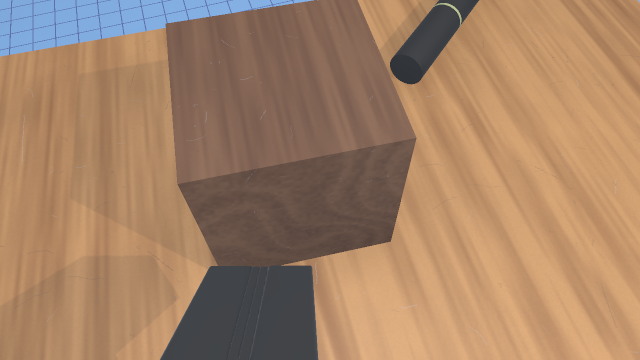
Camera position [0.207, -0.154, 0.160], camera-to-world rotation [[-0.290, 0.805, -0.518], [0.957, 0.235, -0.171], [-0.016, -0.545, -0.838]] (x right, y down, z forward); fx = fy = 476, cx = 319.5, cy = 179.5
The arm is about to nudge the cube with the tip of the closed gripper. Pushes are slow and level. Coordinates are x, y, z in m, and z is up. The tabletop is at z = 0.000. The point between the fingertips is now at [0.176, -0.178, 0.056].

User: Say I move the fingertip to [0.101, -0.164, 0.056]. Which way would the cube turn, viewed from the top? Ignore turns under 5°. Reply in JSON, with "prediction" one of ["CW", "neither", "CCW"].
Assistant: {"prediction": "CCW"}
